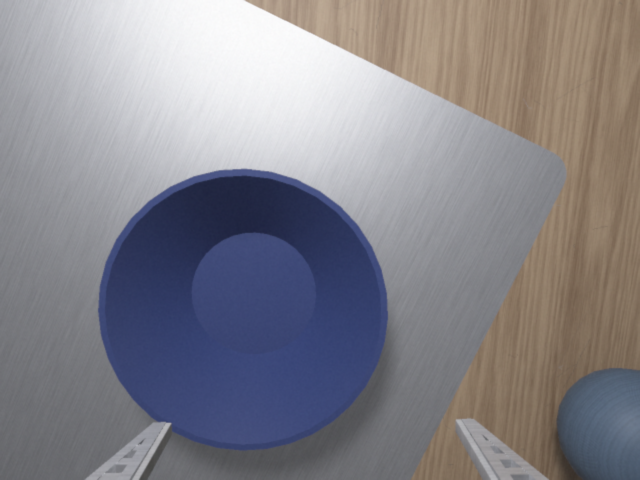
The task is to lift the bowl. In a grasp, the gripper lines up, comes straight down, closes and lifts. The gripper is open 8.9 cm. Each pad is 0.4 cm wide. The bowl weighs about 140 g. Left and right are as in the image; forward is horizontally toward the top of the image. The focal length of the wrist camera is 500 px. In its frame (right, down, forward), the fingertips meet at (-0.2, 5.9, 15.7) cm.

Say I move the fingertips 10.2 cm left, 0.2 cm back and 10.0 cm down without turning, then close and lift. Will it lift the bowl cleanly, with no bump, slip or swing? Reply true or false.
false

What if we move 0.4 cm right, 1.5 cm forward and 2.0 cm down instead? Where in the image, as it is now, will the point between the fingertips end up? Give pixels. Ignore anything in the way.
(324, 358)

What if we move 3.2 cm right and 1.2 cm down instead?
(406, 408)

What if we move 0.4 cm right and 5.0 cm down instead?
(322, 366)
